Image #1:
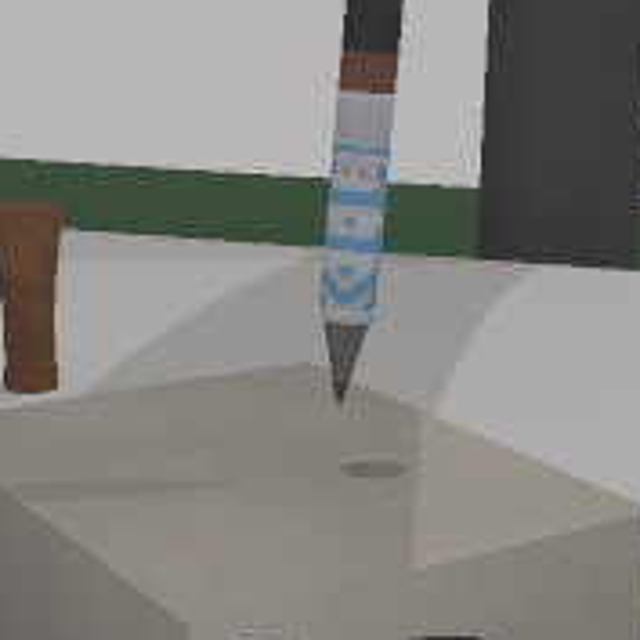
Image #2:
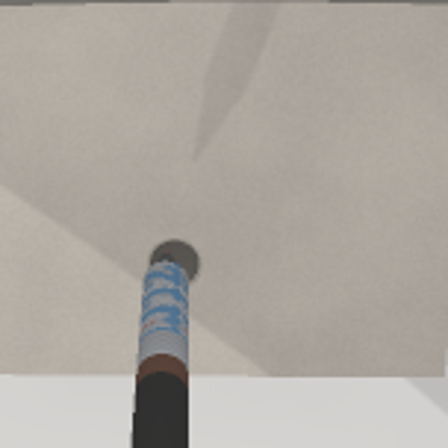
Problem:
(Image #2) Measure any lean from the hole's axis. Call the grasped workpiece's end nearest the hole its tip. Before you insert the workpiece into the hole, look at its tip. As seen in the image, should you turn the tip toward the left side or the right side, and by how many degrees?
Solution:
The right side, 2 degrees

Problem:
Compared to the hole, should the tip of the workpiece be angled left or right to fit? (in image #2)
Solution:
Right.

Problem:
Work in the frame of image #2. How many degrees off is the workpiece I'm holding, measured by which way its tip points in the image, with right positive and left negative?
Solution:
-2°

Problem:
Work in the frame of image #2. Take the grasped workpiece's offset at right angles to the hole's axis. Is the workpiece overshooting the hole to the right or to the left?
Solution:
left

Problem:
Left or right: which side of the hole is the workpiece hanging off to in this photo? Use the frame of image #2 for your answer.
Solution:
left

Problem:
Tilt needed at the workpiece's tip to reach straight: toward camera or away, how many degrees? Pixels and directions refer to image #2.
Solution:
Away, 5°

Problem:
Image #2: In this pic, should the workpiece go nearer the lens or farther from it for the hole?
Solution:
Farther
